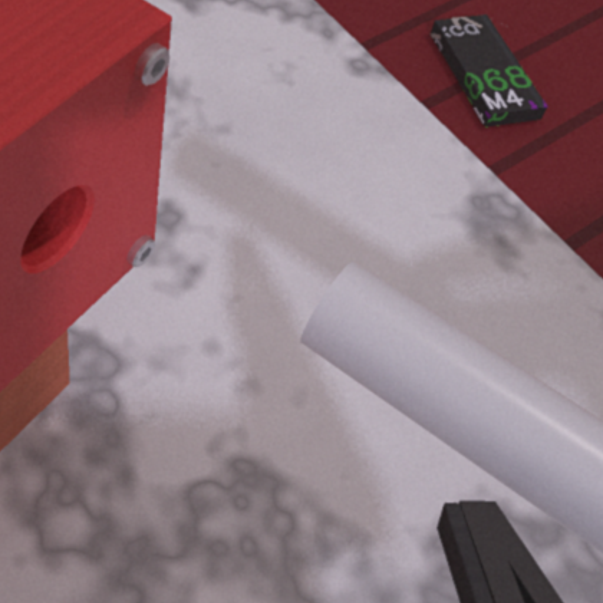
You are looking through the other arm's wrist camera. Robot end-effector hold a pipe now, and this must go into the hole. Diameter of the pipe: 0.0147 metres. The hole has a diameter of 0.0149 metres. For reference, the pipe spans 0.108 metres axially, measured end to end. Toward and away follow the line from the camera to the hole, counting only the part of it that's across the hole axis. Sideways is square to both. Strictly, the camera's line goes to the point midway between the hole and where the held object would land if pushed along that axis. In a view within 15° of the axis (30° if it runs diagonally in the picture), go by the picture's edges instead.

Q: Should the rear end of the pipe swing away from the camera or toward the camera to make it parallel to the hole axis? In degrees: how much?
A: toward, 2°

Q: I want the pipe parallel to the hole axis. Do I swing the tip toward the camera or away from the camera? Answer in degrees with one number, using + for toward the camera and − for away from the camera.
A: -2

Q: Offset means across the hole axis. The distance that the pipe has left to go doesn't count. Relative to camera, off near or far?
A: Far

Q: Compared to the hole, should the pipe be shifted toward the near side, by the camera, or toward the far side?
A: Toward the near side, 8.4 mm.

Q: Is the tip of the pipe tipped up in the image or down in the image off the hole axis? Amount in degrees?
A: down, 1°
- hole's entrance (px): (58, 229)
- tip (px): (328, 302)
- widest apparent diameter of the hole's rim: 94 px
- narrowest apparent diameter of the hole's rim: 40 px
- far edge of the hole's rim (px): (75, 239)
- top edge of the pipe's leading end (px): (355, 261)
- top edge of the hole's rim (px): (86, 191)
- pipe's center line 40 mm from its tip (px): (582, 472)
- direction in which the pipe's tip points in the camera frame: [-0.77, -0.50, 0.40]
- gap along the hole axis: 39.4 mm
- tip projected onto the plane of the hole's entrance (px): (131, 165)
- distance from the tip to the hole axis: 17.6 mm
